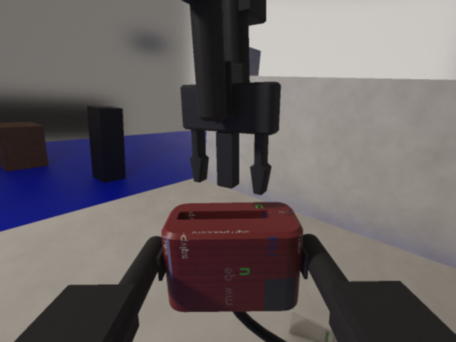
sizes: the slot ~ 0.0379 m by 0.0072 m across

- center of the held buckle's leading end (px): (228, 185)
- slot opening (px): (223, 214)
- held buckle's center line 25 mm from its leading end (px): (227, 125)
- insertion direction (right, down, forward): [0.02, 0.96, 0.29]
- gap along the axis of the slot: 1.05 cm
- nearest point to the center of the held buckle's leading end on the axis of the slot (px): (223, 190)
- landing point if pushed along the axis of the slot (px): (228, 208)
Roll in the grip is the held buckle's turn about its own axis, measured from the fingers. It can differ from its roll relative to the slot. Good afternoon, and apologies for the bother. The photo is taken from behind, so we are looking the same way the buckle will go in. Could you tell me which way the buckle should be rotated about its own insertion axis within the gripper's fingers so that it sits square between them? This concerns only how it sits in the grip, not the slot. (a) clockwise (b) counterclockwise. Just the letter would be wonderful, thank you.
b
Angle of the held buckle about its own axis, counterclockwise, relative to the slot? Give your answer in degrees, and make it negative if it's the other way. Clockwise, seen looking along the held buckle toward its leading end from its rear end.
-31
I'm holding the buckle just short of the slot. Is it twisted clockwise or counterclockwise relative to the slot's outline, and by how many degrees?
Clockwise, 31 degrees.
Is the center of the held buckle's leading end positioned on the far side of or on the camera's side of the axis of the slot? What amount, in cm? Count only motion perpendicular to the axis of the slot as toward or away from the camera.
far side, 0.58 cm
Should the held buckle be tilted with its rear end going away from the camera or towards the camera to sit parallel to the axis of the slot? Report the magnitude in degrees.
0°
